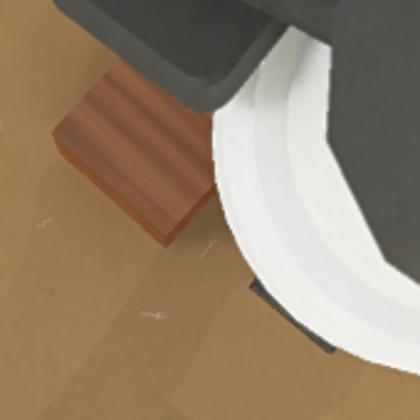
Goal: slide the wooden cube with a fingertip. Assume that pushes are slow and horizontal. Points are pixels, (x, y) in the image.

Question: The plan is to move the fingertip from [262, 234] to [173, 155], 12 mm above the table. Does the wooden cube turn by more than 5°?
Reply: No.
